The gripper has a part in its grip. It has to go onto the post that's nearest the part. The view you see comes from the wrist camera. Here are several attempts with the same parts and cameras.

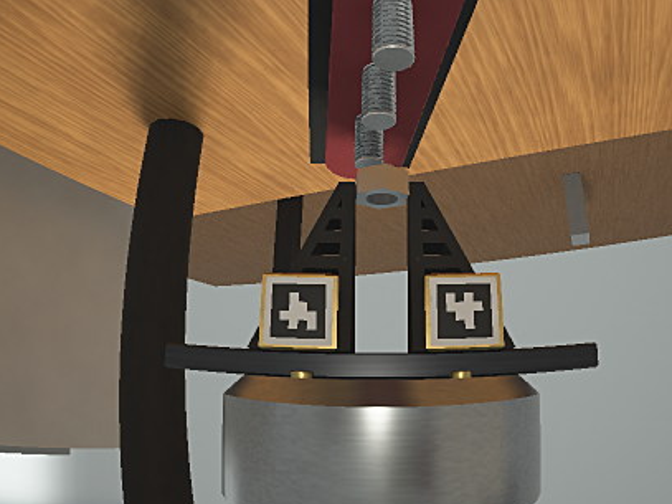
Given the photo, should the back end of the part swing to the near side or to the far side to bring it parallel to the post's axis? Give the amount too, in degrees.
0.0°
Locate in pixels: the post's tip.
x=368, y=165

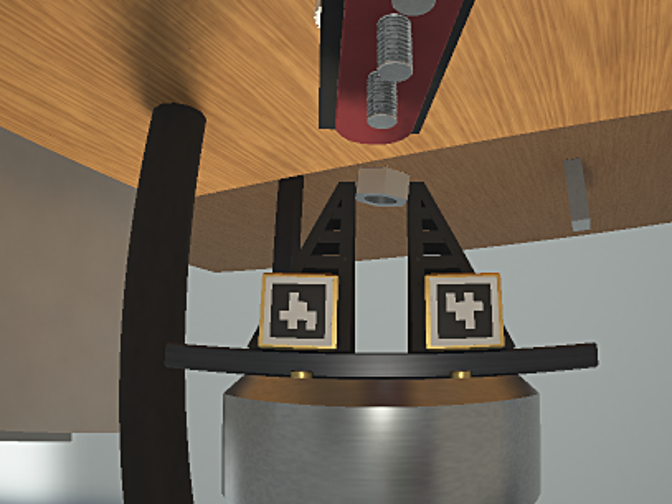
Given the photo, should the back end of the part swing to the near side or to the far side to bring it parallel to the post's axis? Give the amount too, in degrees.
Near side, 5.3°
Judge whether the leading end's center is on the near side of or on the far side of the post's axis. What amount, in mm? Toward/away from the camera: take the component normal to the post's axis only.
Far side, 6.5 mm
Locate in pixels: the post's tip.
x=382, y=122

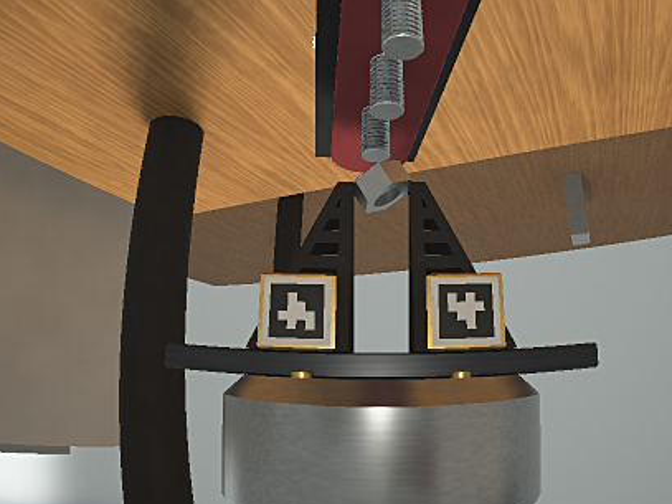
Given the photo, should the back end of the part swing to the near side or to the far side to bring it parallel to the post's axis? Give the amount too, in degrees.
Far side, 2.3°
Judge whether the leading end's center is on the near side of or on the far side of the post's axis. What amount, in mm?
0.0 mm
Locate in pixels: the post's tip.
x=375, y=156

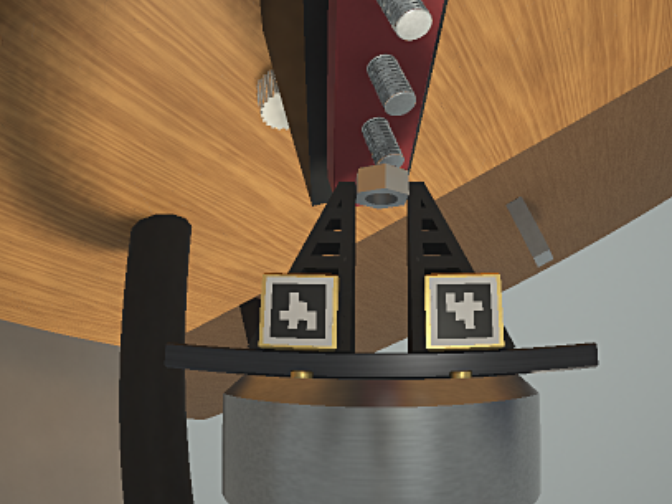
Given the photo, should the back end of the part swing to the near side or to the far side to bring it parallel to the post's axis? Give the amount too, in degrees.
Near side, 6.2°
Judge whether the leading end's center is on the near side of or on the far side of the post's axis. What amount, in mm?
Near side, 1.3 mm
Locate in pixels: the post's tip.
x=390, y=164

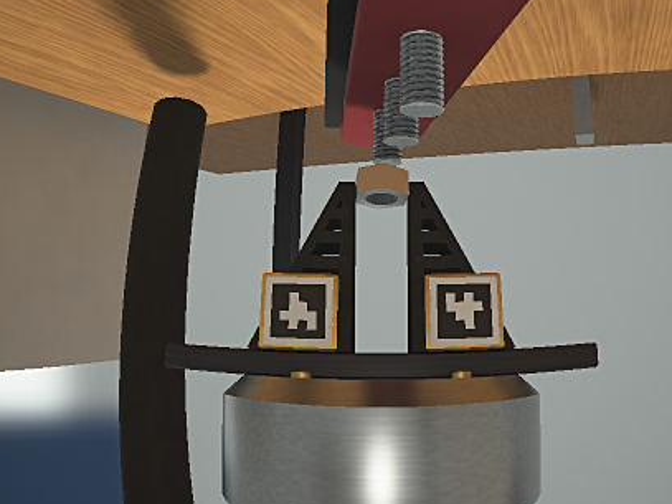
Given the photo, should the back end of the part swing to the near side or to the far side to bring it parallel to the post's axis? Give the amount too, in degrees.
Far side, 13.9°
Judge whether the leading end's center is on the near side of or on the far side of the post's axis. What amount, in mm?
Near side, 0.8 mm
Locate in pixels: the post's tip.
x=387, y=163

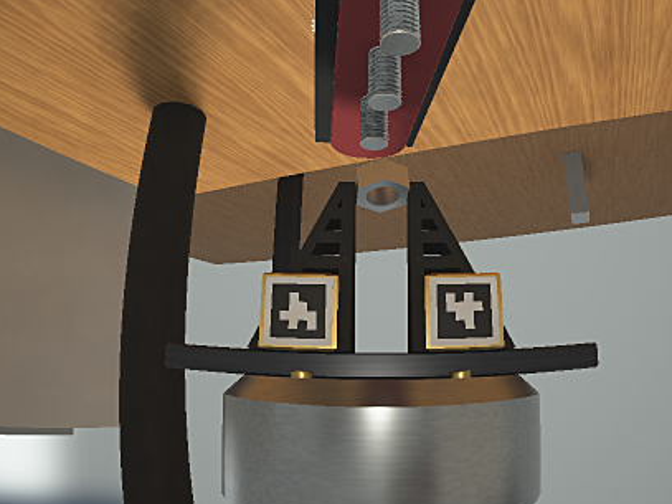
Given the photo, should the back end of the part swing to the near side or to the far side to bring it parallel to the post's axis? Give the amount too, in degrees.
Far side, 15.6°
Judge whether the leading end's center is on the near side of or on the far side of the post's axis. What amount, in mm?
Near side, 0.8 mm
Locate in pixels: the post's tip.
x=374, y=144

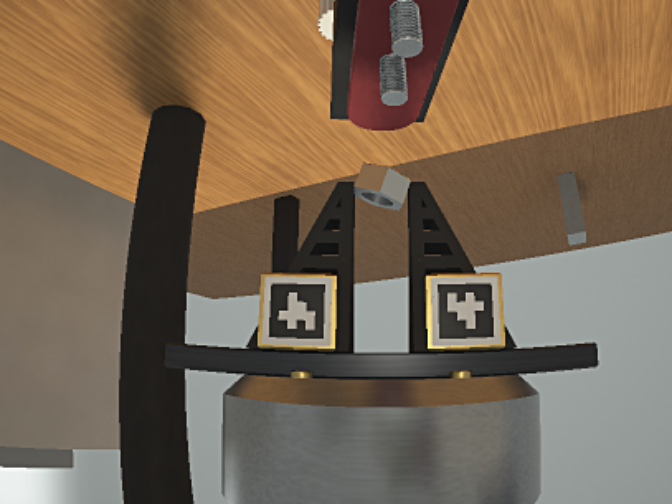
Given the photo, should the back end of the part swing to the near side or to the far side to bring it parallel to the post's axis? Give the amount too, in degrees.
Near side, 5.6°
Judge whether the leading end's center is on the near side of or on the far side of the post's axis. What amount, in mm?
Near side, 1.5 mm
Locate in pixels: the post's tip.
x=394, y=99

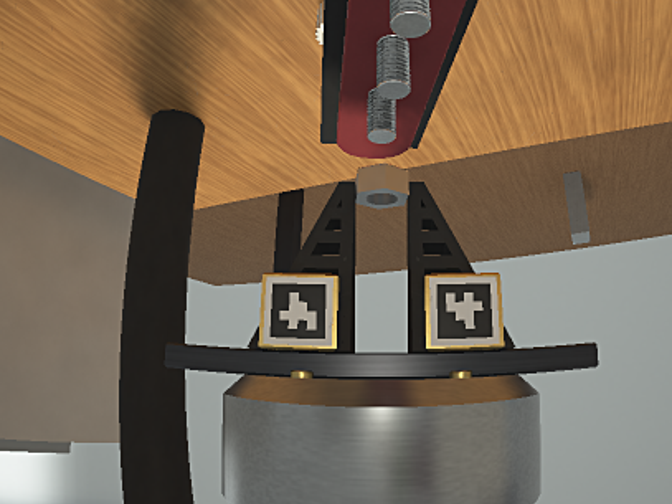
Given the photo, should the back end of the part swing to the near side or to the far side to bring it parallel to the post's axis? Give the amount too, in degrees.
0.0°
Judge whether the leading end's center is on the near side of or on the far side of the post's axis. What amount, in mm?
0.0 mm
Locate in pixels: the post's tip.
x=381, y=137
